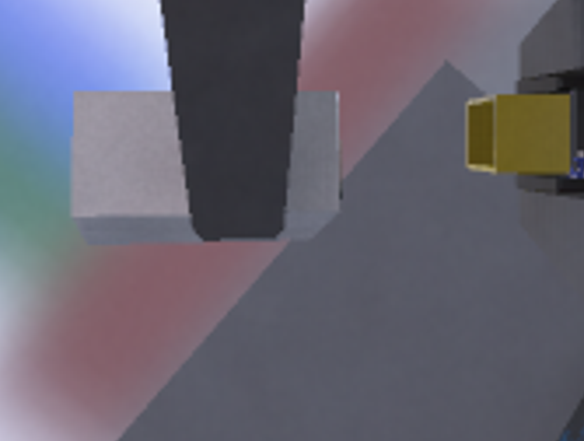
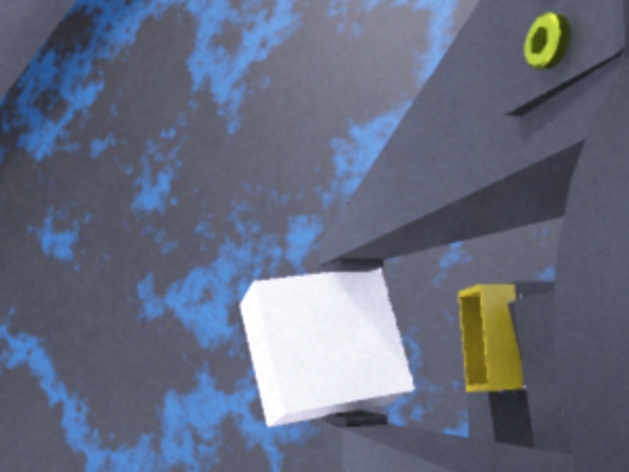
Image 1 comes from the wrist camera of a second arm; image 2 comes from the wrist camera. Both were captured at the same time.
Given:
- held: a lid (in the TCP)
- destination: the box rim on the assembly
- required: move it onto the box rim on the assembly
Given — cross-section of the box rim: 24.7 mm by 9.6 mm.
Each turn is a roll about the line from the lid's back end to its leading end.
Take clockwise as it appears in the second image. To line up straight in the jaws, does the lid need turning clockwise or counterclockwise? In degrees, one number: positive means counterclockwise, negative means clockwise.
-17
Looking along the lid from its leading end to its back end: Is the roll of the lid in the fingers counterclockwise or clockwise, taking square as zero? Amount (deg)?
Clockwise, 17°
